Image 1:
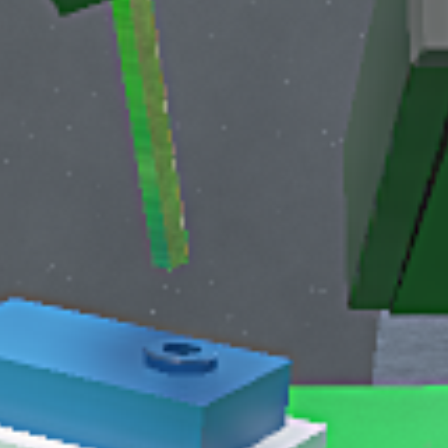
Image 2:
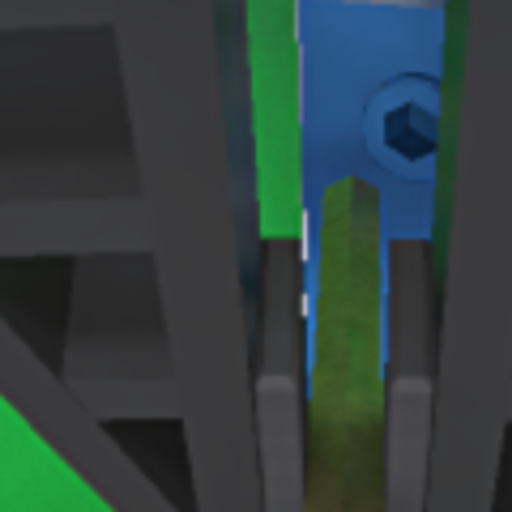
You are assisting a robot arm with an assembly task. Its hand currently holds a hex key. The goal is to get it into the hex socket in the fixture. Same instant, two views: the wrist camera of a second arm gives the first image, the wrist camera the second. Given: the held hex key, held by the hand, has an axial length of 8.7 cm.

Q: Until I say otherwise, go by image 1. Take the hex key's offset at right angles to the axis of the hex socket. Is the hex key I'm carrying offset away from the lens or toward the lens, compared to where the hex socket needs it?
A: It's offset away from the lens.
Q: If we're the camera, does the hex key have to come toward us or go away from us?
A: toward us
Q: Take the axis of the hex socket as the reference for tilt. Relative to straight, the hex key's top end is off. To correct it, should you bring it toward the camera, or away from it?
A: away
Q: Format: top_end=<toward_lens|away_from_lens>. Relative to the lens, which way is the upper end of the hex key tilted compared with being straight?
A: top_end=toward_lens
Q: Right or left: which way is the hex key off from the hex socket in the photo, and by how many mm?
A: Left, 2.1 mm
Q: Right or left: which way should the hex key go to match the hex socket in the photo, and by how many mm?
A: Right, 2.1 mm
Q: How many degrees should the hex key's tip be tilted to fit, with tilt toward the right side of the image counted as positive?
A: -11°
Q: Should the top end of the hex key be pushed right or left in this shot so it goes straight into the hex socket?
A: Right.
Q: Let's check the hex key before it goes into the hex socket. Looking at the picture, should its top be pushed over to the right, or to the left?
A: Right
